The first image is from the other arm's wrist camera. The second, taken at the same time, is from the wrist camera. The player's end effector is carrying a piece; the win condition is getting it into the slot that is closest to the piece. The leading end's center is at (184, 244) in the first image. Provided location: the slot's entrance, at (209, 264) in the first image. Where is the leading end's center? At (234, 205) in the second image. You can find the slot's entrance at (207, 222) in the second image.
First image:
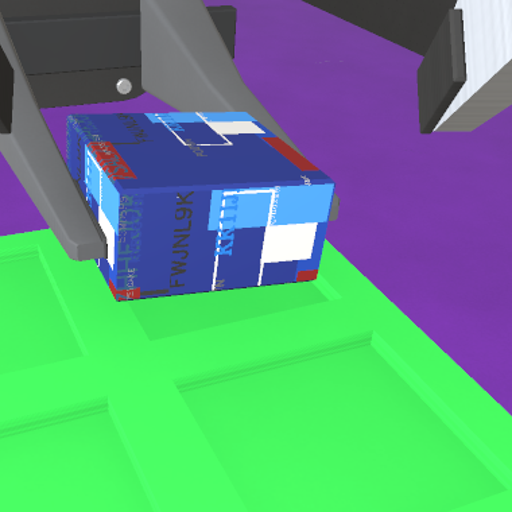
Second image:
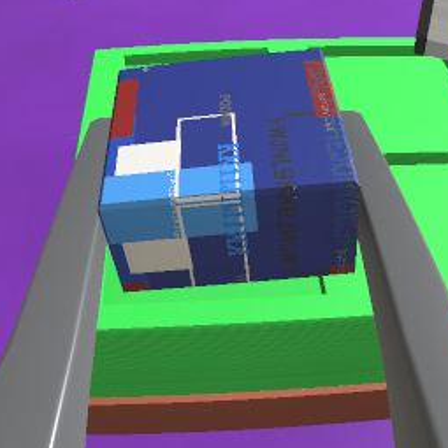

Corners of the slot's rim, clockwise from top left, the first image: (88, 234), (254, 207), (342, 297), (149, 341)
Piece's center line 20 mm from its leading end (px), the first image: (193, 152)
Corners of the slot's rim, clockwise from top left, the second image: (112, 166), (295, 156), (326, 293), (98, 305)
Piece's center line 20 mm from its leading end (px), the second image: (223, 123)
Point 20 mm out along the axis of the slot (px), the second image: (204, 141)
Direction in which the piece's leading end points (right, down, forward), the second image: [0.16, 0.68, 0.71]
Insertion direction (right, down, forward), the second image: [0.08, 0.72, 0.69]
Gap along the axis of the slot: 5.4 mm
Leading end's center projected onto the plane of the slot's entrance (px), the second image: (234, 225)
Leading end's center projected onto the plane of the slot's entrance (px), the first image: (184, 266)
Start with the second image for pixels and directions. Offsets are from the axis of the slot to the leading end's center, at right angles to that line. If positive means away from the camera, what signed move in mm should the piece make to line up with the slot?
+1.0 mm
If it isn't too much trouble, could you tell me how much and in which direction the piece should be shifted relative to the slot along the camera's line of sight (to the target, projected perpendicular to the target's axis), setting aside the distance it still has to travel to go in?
1.0 mm away from the camera
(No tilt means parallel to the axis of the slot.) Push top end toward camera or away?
away
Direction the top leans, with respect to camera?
Toward the camera.
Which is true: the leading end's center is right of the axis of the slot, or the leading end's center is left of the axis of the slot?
Right
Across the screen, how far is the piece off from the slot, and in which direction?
5.3 mm to the right
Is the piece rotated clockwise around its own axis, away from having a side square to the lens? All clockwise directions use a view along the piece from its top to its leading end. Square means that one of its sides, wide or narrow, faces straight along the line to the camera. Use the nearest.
Yes
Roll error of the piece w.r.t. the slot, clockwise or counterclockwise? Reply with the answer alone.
Clockwise
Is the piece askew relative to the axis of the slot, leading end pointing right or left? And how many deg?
Right, 5°
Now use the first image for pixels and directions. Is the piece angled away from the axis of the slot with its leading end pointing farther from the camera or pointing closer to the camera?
Closer
